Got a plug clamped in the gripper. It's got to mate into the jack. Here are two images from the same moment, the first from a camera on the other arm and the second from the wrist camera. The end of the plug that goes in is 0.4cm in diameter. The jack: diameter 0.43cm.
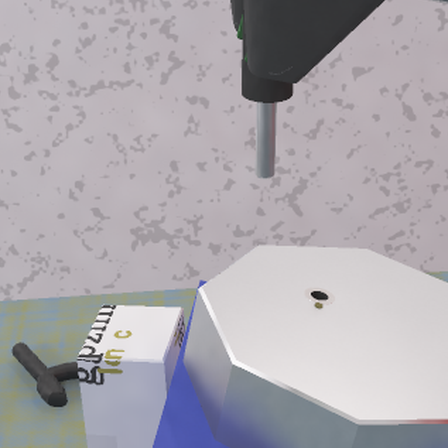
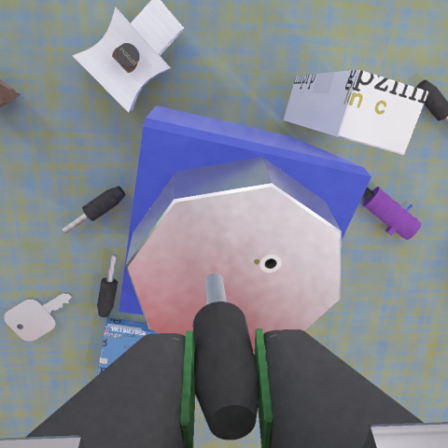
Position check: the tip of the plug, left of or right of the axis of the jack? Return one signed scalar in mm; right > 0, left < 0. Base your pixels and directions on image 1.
-17.9
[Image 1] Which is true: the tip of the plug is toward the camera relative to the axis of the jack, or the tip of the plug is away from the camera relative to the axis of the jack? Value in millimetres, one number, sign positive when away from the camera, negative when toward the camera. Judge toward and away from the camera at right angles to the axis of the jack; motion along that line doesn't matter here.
-26.2
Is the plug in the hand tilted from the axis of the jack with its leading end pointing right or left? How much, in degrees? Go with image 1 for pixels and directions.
right, 10°
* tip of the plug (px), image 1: (264, 176)
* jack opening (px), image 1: (319, 295)
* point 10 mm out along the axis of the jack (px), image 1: (329, 259)
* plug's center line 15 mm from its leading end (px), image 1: (266, 107)
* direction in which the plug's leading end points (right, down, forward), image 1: [0.01, 0.88, 0.47]
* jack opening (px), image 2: (270, 263)
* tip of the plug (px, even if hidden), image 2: (213, 279)
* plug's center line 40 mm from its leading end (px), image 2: (230, 411)
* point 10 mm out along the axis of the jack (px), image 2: (275, 282)
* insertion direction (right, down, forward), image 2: [-0.07, -0.58, 0.81]
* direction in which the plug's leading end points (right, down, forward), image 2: [-0.10, -0.43, 0.90]
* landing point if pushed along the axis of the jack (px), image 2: (209, 200)
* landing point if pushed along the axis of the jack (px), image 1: (228, 333)
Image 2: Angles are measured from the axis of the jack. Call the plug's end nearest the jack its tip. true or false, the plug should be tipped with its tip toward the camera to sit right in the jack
true
